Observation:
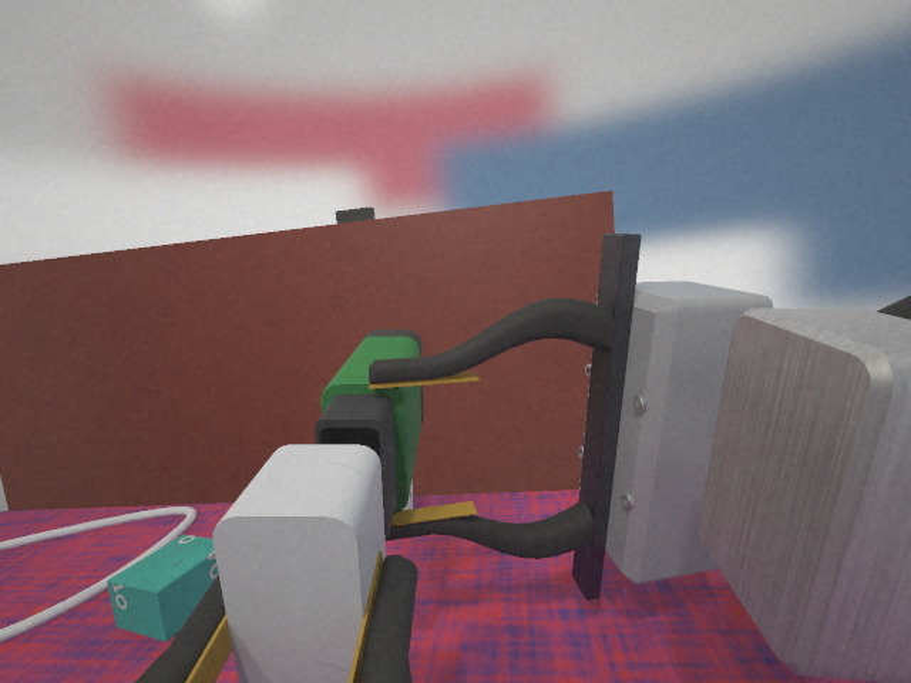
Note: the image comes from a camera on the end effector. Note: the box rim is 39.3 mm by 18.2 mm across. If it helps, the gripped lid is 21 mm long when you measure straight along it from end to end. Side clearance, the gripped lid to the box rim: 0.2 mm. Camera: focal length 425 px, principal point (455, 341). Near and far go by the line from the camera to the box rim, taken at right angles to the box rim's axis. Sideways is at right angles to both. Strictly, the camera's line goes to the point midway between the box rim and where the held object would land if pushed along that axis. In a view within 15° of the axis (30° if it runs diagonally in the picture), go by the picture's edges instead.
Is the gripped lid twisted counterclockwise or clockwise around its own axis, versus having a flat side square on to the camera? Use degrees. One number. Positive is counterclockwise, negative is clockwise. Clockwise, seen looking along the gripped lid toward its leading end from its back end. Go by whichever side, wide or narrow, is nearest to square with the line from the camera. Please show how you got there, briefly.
Across its leading end, its midline runs from (281, 536) to (385, 536)
Square to the camera, that would run from (283, 519) to (382, 552)
So it's rolled about 22° counterclockwise
Final answer: +22
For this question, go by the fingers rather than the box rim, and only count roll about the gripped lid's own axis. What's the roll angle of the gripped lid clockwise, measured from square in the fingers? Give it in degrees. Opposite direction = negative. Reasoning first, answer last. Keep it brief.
Across its leading end, its midline runs from (281, 536) to (385, 536)
Square in the fingers, that would run from (281, 536) to (385, 536)
So it's rolled about 0°
Final answer: 0
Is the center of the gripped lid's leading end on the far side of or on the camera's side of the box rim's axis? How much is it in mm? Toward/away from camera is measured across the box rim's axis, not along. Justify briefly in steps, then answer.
Leading end at (333, 536), box rim at (352, 484)
Gap along the axis ≈ 28.7 mm
Pushed straight on, it lands at (362, 460)
Its miss has a component of 25.9 px towards the camera
Scale that way ≈ 3.2 px/mm
Offset = 25.9 / 3.2 = 8.1 mm
Final answer: camera's side, 8.1 mm
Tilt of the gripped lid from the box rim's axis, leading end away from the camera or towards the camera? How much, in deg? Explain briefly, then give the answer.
If it were straight, the gripped lid would be seen about 43° from end-on
It's seen about 43° from end-on
Its back end leans 43 - 43 = 0°
Final answer: 0°
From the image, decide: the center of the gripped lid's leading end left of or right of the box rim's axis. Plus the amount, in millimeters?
right, 0.1 mm
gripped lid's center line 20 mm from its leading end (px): (298, 624)
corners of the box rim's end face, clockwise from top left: (313, 419), (382, 419), (389, 544), (325, 544)
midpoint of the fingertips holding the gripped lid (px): (324, 564)
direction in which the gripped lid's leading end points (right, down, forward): [0.00, -0.27, 0.96]
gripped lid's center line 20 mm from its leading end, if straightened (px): (298, 624)
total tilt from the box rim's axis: 0°
